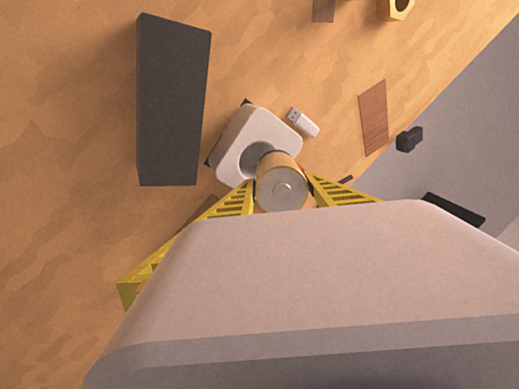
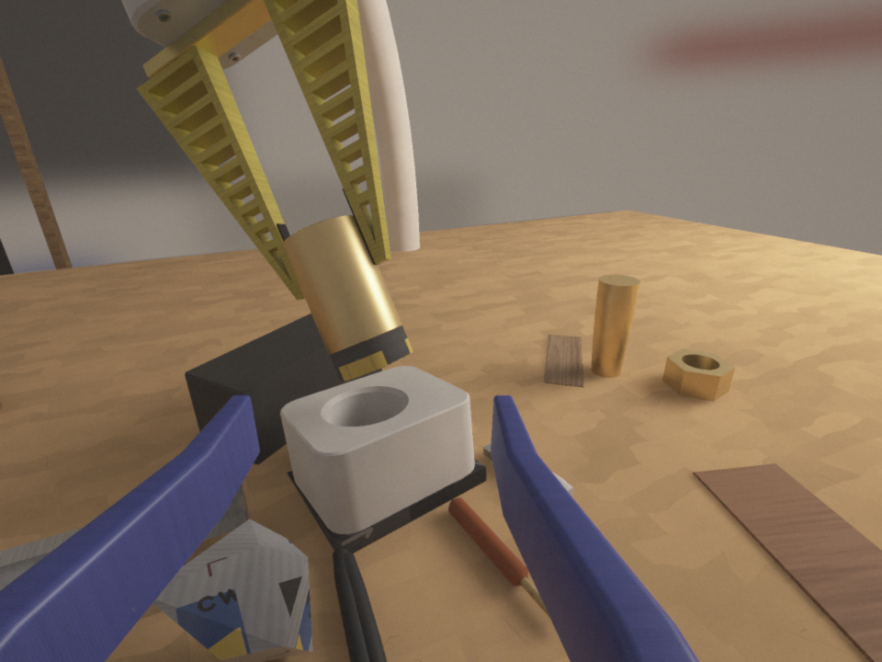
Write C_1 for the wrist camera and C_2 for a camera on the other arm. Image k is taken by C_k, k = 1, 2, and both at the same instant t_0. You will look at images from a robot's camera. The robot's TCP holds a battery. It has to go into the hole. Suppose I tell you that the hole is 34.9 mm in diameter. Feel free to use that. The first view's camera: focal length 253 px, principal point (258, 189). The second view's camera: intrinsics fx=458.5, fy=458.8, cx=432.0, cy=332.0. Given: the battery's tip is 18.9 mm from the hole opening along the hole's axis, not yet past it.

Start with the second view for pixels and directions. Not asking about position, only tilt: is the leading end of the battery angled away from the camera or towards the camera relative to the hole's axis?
towards

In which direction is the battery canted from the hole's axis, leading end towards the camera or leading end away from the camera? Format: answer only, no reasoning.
towards

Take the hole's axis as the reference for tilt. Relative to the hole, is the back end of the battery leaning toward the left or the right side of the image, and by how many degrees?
Toward the left side, 14.3 degrees

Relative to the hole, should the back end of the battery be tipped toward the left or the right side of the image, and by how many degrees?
Toward the right side, 14.3 degrees

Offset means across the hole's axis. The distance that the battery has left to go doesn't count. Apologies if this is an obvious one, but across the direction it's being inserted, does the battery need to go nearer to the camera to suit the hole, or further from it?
further

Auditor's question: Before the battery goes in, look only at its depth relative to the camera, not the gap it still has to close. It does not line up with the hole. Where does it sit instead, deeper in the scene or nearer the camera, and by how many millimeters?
Nearer the camera, 5.3 mm

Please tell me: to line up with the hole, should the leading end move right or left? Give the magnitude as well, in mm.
left, 7.4 mm

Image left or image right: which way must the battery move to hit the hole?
Image left
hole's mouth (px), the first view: (258, 162)
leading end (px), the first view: (276, 169)
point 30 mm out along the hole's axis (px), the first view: (271, 173)
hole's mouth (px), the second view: (365, 404)
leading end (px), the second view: (377, 366)
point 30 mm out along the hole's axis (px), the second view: (355, 340)
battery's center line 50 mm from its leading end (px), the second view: (331, 256)
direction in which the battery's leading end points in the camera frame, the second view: [0.38, 0.92, 0.06]
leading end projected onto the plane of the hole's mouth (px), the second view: (382, 407)
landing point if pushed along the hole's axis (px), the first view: (267, 162)
